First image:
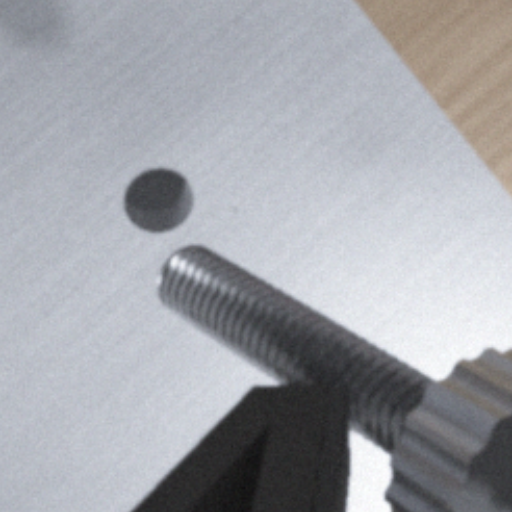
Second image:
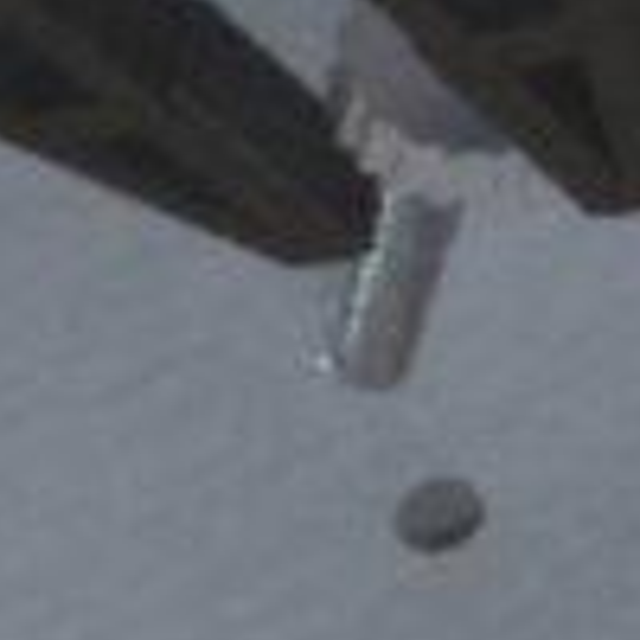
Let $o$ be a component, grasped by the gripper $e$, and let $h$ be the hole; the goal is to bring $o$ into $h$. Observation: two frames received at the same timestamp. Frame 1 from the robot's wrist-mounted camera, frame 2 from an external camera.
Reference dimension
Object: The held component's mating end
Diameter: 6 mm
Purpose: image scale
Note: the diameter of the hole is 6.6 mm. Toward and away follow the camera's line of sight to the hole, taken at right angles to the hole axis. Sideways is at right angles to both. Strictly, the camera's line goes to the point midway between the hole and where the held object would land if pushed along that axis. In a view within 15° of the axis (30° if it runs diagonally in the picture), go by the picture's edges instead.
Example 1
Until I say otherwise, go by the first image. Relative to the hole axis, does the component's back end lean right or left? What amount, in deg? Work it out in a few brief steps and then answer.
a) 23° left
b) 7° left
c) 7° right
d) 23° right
Tip at [185, 277]
30 mm back along its center line: [434, 430]
If it were straight, that would be at [251, 472]
The difference has a component of 191.3 px right
At about 16.14 px/mm, that's 191.3 / 16.14 = 11.9 mm
Its back end leans asin(11.9 / 30) = 23° that way, so its tip points left
So: d
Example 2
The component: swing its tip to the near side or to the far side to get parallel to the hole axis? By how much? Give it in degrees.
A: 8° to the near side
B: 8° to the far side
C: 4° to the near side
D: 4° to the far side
B
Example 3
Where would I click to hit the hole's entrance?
[159, 200]
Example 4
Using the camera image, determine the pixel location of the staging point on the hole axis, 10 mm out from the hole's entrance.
[172, 238]
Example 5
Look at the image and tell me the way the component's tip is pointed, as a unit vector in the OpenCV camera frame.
[-0.68, -0.26, 0.69]
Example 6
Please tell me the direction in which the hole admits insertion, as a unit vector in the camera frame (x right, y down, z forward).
[-0.31, -0.29, 0.90]
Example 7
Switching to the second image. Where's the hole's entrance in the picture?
[440, 514]
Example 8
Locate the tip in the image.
[366, 359]
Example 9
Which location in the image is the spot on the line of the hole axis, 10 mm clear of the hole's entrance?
[402, 436]
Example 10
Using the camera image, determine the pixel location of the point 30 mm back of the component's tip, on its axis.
[436, 131]
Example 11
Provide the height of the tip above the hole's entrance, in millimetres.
19.1 mm
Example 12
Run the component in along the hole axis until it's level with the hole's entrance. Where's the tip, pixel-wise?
[440, 512]
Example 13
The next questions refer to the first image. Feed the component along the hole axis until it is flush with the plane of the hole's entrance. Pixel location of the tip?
[158, 199]
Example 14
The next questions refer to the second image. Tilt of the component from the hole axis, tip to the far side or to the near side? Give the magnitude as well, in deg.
far side, 16°
